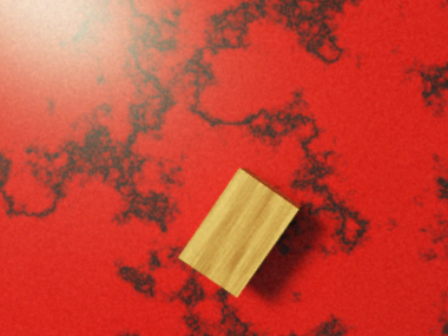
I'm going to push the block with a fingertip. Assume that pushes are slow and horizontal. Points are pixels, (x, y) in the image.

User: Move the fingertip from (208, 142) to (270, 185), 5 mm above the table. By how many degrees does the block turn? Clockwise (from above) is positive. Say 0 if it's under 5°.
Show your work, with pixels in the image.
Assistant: In the image, it goes mostly right.
The center of mass is at (242, 230).
The push's line passes above the center of mass.
Pushing right, above the center of mass, turns it clockwise.
Answer: 36
